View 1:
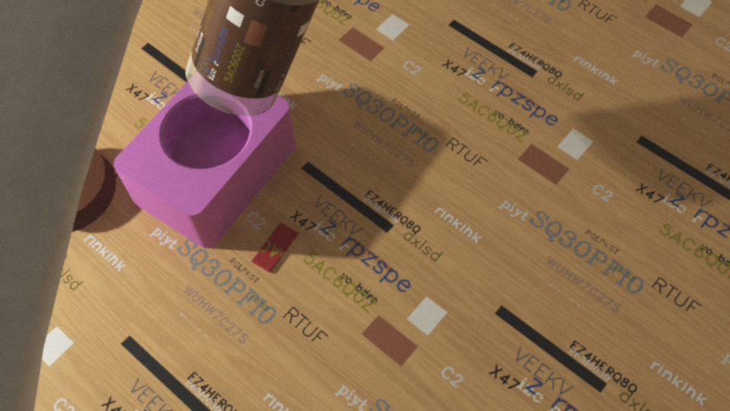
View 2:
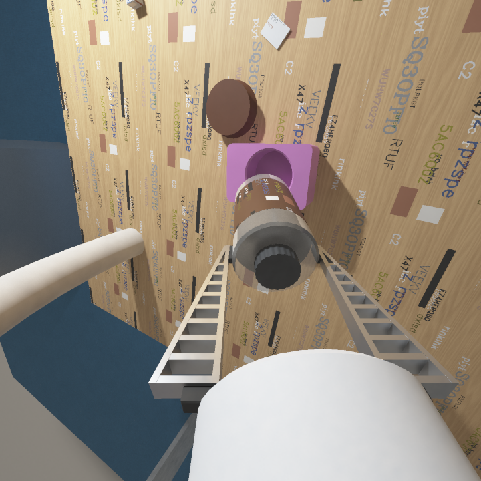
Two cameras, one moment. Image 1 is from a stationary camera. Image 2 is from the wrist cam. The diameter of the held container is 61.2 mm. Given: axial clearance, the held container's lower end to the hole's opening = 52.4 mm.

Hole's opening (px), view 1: [205, 129]
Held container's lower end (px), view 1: [231, 84]
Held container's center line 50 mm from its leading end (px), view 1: [253, 24]
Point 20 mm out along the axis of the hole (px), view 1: [200, 113]
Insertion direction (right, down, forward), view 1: [0.02, 0.47, 0.88]
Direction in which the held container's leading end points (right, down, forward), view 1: [-0.39, 0.65, 0.66]
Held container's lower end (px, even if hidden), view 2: [262, 201]
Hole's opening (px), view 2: [267, 175]
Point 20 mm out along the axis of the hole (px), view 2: [262, 177]
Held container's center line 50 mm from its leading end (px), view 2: [267, 221]
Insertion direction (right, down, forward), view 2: [0.45, -0.30, 0.84]
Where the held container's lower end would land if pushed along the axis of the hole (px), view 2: [277, 194]
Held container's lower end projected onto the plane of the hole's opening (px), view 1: [243, 129]
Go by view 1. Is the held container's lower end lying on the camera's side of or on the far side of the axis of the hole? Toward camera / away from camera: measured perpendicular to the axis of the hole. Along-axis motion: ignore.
Camera's side
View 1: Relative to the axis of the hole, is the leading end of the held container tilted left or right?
Left
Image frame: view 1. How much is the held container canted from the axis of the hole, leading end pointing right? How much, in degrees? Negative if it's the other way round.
-28
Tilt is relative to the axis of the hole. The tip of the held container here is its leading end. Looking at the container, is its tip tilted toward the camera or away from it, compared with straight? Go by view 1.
toward
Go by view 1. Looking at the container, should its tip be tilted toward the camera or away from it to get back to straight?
away
